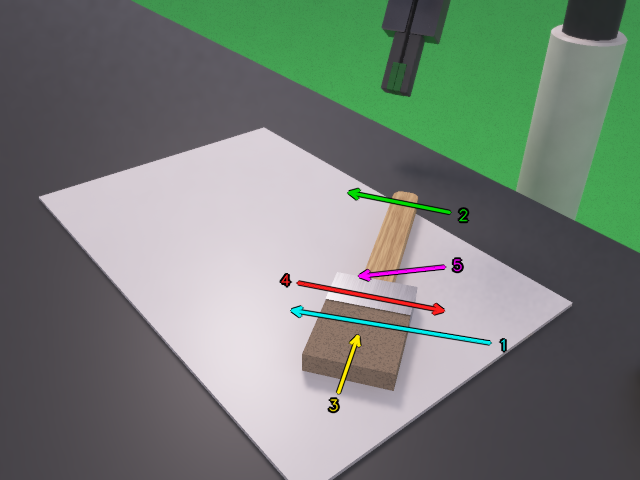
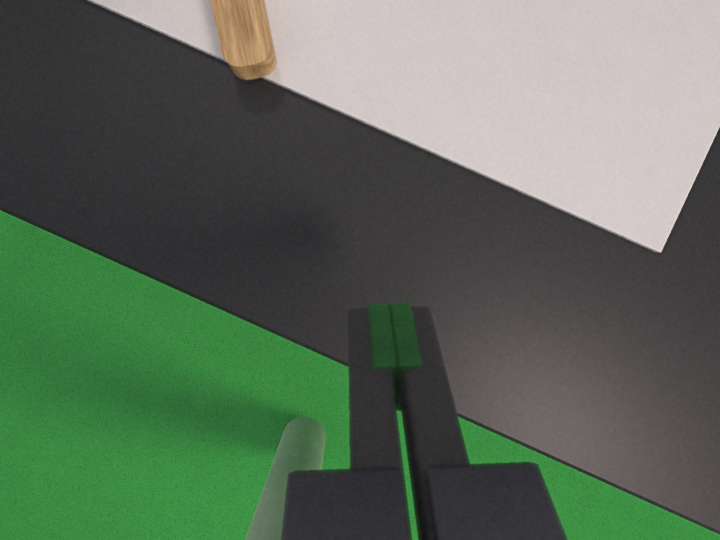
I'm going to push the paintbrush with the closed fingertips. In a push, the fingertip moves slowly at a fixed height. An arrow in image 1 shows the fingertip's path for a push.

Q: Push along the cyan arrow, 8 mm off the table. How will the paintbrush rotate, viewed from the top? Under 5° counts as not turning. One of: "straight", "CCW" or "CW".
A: CW
